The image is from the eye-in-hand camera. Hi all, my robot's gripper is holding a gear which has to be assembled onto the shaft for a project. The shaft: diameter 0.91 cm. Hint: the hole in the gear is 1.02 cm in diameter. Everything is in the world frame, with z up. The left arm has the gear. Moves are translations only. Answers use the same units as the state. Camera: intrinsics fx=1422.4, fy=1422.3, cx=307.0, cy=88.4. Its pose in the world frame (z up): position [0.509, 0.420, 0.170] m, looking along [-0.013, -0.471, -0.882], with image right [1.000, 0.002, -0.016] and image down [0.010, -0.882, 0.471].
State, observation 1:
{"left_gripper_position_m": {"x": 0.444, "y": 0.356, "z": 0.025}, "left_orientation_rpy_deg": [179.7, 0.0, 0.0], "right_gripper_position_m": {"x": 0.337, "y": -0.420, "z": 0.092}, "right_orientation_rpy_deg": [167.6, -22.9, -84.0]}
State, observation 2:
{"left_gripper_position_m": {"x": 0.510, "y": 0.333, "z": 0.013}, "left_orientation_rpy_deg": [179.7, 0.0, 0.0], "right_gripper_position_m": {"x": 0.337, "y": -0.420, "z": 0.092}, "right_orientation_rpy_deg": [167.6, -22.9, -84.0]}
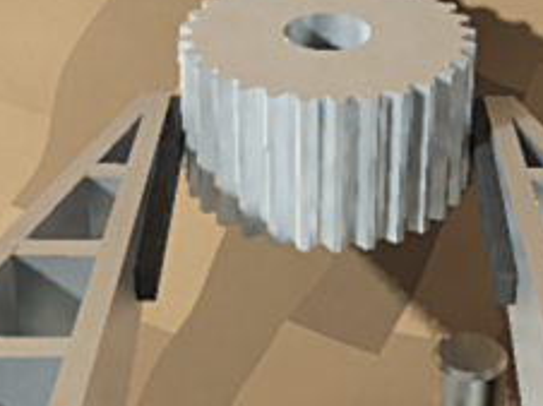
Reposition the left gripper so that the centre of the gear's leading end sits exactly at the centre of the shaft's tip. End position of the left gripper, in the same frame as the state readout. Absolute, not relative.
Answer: {"x": 0.528, "y": 0.317, "z": 0.029}
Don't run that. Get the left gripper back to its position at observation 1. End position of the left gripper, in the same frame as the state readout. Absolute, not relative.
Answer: {"x": 0.444, "y": 0.356, "z": 0.025}
